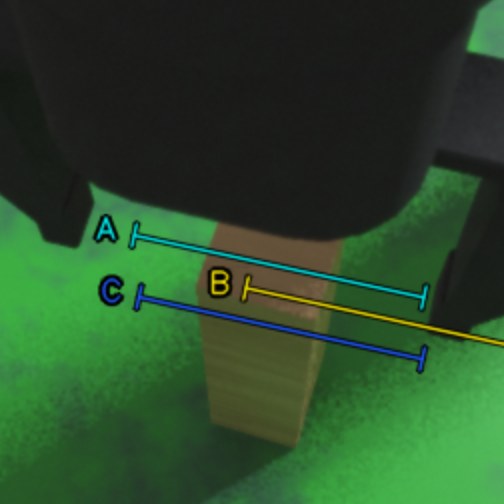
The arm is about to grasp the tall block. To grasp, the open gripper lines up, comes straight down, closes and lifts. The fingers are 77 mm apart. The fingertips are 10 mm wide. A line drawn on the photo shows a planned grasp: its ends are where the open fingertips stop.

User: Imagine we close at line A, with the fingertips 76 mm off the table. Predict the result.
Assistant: It's held firmly, and lifts cleanly.
